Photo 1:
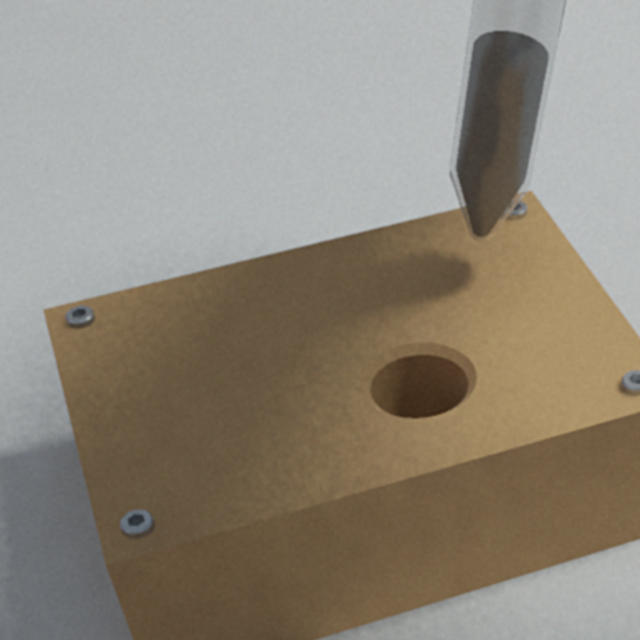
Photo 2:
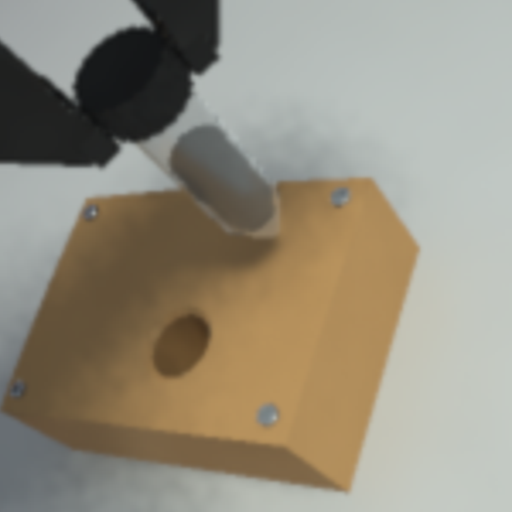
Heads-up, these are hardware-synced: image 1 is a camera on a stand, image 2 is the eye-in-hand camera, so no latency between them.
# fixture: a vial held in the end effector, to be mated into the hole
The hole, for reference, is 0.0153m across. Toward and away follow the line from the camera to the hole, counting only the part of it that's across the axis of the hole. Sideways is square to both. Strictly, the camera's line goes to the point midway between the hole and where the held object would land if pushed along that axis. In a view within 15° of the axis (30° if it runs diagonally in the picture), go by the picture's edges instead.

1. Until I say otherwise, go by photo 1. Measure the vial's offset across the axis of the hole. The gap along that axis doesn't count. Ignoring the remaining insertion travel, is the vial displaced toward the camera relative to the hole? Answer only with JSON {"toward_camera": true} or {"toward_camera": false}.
{"toward_camera": false}

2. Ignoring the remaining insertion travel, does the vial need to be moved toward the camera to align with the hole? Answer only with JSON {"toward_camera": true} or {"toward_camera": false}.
{"toward_camera": true}

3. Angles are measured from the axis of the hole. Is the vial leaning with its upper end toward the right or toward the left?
Its upper end is leaning toward the right.

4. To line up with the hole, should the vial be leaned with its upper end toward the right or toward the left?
Its upper end should be leaned toward the left.

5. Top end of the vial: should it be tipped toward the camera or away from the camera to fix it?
away

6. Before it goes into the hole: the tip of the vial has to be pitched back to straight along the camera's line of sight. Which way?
Toward the lens

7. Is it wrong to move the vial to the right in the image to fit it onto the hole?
Yes
